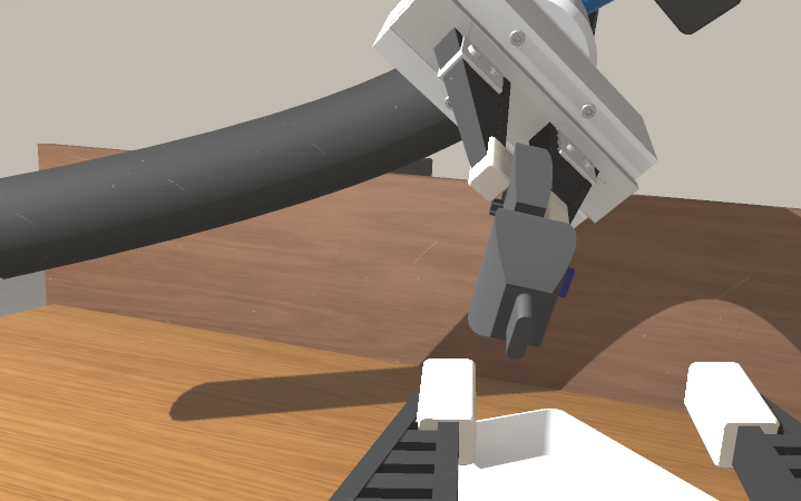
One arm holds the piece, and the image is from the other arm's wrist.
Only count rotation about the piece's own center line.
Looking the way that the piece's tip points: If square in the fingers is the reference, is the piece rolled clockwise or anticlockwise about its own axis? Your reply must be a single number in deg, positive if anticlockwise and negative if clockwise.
-32
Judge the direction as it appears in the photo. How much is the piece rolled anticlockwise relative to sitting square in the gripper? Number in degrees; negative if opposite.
32
